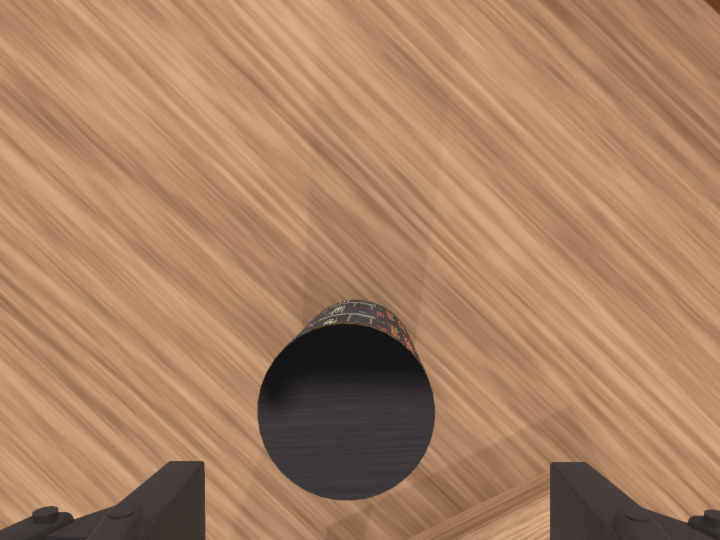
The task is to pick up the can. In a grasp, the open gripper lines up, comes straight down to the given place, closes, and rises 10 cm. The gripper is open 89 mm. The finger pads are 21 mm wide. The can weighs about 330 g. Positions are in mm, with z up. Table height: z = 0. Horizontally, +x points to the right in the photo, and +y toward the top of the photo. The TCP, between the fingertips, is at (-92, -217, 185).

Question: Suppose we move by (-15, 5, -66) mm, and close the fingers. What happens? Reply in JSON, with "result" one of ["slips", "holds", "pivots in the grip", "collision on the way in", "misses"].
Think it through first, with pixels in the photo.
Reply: Open fingertips: (217, 412) and (454, 412)
Their height above the table: 119 mm
Way in: clear.
The fingers overlap it by 3 mm from their tips.
Width at the pads: 65 mm
Once gripped, the pads press on it head-on.
Weight: about 330 g
Center of mass: (352, 377), 1 mm horizontally from the middle of where it's gripped
The pads can hold that.
Answer: {"result": "holds"}

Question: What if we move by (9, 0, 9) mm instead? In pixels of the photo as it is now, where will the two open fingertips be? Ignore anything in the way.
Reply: (228, 518) and (598, 520)

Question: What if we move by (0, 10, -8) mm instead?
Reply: (213, 451) and (540, 452)
